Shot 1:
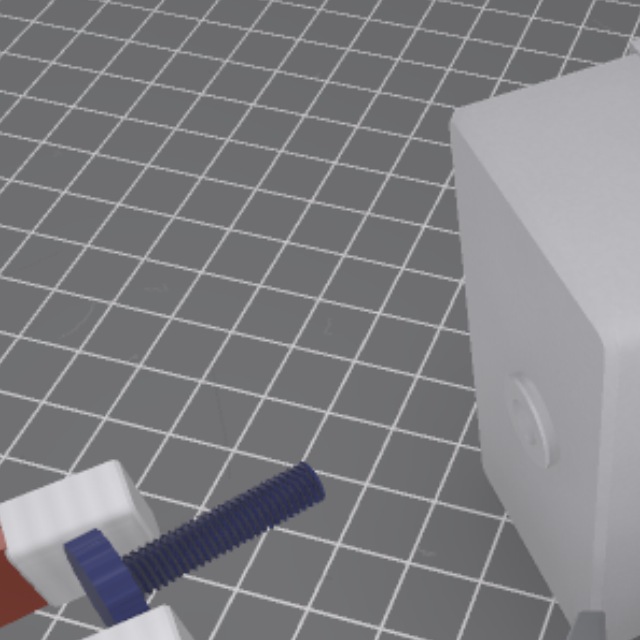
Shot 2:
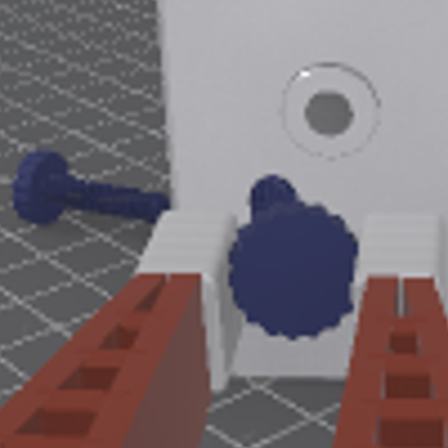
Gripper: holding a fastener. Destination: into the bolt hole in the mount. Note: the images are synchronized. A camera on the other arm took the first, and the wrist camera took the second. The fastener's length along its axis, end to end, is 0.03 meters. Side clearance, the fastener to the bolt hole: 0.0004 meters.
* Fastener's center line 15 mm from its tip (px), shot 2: (284, 234)
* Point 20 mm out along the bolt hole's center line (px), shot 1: (385, 478)
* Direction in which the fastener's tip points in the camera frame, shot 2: [-0.23, -0.18, 0.96]
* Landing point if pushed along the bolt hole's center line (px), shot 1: (511, 402)
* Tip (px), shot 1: (313, 480)
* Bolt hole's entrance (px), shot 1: (524, 422)
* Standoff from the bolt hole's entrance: 28 mm

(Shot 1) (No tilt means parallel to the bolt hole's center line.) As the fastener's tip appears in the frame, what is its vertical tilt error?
Tip tilted up
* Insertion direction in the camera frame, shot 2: [0.00, -0.31, 0.95]
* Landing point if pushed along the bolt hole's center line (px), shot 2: (300, 116)

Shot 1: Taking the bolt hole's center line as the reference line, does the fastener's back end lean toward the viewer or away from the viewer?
Toward

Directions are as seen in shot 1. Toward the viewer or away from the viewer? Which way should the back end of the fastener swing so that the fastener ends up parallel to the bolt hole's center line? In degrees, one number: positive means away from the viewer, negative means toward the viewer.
+13
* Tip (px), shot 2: (272, 197)

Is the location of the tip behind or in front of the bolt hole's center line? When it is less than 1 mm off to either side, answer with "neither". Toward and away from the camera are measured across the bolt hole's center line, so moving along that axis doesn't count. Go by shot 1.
Behind

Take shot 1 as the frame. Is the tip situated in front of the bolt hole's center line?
No
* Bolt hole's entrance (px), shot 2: (329, 113)

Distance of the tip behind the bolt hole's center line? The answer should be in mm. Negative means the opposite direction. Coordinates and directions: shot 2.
+2

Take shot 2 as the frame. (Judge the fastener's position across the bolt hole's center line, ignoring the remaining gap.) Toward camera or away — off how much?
2 mm away from the camera.

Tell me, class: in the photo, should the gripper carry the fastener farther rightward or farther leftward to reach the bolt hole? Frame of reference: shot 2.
It should carry it farther rightward.

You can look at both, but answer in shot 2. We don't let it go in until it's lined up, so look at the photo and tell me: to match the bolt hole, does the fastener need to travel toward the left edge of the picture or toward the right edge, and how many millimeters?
Toward the right edge, 4 mm
